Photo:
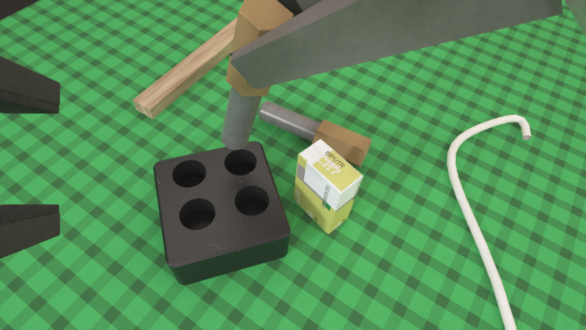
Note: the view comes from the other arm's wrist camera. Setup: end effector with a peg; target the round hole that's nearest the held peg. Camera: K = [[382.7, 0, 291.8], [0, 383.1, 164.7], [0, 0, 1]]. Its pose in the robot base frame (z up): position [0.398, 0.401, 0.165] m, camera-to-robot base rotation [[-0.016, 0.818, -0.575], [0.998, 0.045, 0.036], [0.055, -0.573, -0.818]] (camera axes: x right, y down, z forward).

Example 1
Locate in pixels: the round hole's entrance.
[240, 162]

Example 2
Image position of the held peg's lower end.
[234, 140]

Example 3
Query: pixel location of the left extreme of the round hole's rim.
[224, 163]

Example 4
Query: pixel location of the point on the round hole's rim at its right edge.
[256, 160]

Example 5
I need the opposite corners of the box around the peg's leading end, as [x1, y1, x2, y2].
[224, 133, 243, 148]

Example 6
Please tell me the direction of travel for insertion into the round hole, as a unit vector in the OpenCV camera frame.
[-0.05, 0.57, 0.82]

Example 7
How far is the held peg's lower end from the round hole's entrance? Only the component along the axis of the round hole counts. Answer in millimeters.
21.0 mm

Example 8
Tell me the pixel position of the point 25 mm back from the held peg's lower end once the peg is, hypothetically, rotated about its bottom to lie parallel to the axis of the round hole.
[230, 108]

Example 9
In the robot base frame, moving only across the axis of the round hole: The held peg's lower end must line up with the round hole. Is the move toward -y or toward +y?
+y

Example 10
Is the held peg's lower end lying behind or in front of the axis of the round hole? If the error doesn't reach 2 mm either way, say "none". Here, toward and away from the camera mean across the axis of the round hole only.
none

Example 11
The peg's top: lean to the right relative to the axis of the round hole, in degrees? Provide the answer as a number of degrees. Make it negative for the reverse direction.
13

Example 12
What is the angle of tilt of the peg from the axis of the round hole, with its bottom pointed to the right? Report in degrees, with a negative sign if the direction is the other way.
-13

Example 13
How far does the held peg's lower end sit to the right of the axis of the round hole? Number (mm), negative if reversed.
-2.4

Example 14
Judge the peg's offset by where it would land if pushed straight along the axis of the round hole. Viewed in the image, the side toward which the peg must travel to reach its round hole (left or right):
Right

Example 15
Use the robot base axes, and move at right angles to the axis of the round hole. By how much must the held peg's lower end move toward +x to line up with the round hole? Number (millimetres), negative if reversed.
-1.2

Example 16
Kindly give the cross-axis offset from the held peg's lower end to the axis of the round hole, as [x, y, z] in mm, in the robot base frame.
[-1.2, 2.2, 0.0]

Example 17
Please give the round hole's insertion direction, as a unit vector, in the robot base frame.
[0.00, 0.00, -1.00]

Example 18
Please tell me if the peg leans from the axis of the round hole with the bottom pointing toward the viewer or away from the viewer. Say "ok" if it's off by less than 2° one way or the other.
Away

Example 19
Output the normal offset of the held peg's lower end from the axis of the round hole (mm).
2.5
